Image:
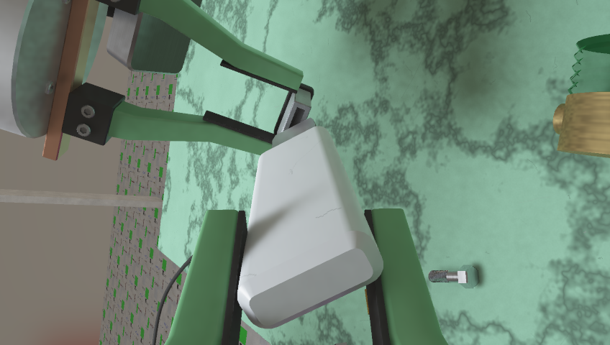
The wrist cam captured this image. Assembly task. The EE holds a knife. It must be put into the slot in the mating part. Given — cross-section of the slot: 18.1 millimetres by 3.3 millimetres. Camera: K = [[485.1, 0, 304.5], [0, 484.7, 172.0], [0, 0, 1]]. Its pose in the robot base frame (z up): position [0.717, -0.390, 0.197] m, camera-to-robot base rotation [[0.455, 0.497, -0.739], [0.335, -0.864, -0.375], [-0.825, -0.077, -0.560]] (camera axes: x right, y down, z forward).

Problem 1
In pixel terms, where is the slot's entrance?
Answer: [292, 129]
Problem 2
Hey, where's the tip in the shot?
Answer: [293, 127]
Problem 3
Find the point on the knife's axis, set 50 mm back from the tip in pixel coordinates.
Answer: [297, 165]
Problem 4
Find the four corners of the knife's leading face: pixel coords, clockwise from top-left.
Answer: [275, 135], [310, 117], [311, 119], [276, 137]
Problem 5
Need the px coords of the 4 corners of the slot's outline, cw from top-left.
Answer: [297, 107], [305, 110], [288, 151], [280, 148]
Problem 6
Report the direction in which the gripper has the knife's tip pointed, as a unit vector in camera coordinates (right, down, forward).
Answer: [-0.05, -0.30, 0.95]
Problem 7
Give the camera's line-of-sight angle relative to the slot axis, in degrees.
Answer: 19 degrees
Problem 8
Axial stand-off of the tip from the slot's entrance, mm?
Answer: 2 mm
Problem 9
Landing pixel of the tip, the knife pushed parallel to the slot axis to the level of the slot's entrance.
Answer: [293, 125]
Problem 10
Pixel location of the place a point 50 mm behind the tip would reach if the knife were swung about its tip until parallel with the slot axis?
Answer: [290, 182]
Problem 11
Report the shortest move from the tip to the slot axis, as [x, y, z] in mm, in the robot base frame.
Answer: [0.1, -1.8, -0.2]
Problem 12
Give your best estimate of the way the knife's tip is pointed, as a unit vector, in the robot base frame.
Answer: [-0.88, -0.11, -0.47]
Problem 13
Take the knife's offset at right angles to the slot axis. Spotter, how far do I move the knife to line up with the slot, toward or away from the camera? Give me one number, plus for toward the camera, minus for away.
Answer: -2 mm
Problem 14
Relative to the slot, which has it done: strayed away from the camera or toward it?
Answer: toward
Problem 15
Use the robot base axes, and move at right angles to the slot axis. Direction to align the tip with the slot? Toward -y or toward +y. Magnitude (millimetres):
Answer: -y, 2 mm
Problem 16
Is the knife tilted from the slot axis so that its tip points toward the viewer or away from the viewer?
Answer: away
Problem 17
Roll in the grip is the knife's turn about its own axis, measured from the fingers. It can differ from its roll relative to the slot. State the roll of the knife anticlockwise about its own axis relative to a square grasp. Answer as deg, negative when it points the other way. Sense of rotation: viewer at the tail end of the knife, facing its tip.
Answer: 27
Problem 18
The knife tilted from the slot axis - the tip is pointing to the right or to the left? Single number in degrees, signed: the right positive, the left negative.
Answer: -2
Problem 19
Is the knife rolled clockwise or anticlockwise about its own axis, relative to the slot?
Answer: clockwise
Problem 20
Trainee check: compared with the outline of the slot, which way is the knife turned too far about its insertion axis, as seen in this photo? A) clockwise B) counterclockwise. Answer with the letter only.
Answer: A
